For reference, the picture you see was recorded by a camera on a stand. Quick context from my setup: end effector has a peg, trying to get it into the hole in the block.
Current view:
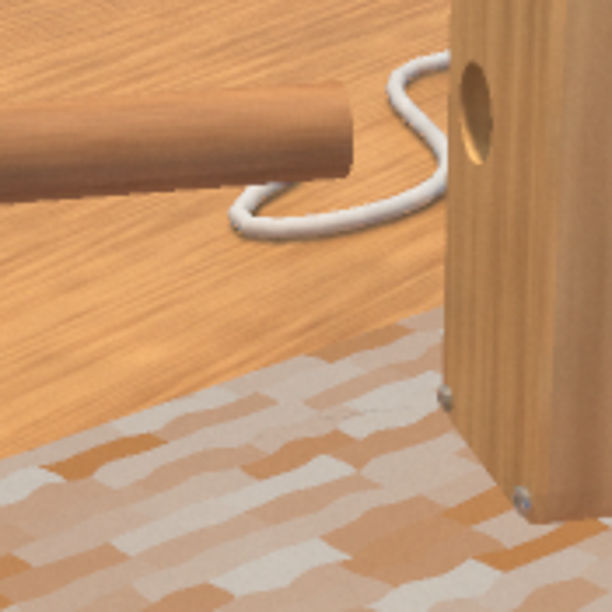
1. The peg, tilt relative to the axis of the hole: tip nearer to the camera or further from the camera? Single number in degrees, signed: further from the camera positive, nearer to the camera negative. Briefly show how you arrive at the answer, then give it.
If it were straight, the peg would be seen about 76° from end-on
It's seen about 76° from end-on
Its back end leans 76 - 76 = 0°
So: 0

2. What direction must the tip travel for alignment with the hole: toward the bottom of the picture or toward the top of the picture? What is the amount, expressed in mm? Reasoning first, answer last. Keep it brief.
Tip at (341, 129), hole at (475, 112)
Gap along the axis ≈ 22.3 mm
Pushed straight in, it lands at (471, 119)
Its miss has a component of 6.6 px toward the bottom of the picture
Scale that way ≈ 6.07 px/mm
Offset = 6.6 / 6.07 = 1.1 mm
So: Up, 1.1 mm

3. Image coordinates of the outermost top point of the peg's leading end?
(337, 80)

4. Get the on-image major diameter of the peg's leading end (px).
98 px

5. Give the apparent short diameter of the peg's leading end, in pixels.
24 px

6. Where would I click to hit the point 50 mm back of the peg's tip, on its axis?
(37, 151)

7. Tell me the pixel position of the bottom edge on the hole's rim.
(479, 164)

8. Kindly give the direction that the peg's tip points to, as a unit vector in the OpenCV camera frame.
[0.98, -0.07, 0.17]

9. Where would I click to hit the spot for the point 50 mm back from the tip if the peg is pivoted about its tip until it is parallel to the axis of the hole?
(37, 152)

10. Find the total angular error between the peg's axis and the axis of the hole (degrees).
0°
